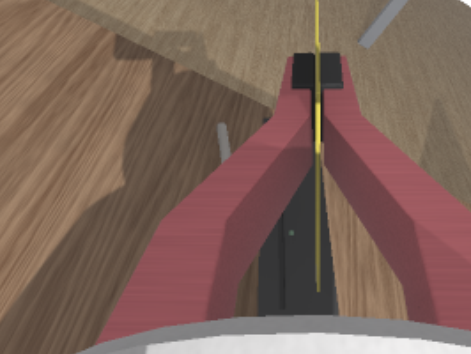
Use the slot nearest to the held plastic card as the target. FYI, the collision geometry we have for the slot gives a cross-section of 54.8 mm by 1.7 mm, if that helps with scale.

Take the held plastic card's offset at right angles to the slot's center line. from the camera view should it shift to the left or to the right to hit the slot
to the left
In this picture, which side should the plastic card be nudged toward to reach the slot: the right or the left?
It should be nudged toward the left.
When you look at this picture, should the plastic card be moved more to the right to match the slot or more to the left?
left
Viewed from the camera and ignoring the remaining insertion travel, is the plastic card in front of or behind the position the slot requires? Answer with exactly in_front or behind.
in_front
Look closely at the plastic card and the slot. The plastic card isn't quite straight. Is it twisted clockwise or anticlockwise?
clockwise
